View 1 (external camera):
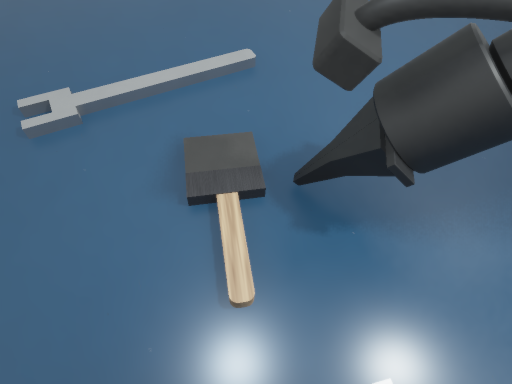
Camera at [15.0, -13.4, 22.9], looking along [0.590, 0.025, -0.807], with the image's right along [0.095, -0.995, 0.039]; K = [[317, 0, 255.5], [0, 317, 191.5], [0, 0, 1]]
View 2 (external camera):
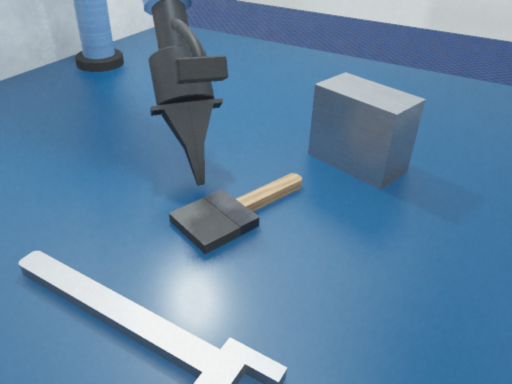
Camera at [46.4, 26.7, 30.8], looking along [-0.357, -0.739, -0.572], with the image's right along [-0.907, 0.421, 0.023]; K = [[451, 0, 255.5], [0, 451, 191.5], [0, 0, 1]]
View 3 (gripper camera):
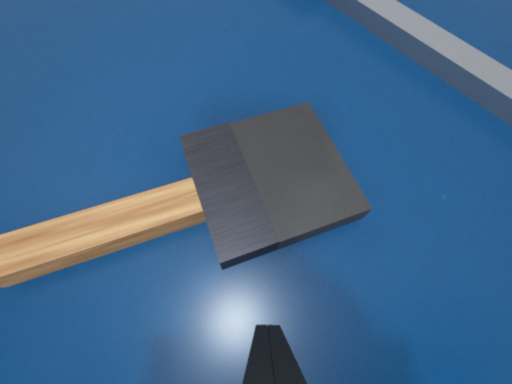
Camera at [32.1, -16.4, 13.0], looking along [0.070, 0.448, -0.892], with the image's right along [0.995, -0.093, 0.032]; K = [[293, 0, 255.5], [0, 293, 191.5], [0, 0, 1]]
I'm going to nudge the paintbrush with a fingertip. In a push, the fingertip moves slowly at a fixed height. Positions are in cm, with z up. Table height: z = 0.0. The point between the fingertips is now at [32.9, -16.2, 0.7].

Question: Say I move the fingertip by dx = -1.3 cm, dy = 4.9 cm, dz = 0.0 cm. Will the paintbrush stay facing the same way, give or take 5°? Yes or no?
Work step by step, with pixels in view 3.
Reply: The push goes from [267, 330] to [227, 214].
In view 3, it goes mostly up.
The center of mass is at [219, 192].
The push's line passes through the center of mass.
Pushing up, through the center of mass, slides it with almost no turn.
Answer: Yes
